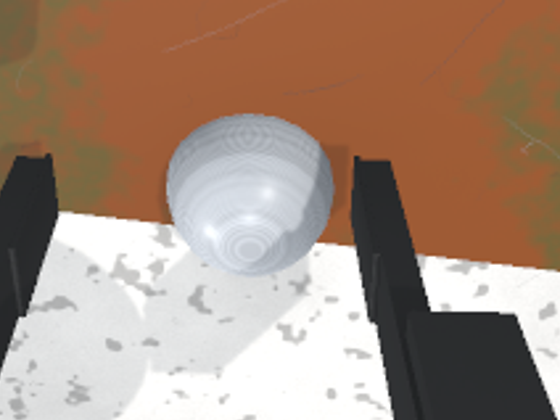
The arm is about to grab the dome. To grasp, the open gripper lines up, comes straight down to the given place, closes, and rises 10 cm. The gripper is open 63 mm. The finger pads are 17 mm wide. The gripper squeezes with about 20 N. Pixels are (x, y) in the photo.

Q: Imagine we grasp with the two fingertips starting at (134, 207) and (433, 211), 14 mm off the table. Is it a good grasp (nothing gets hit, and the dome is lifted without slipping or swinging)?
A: No.
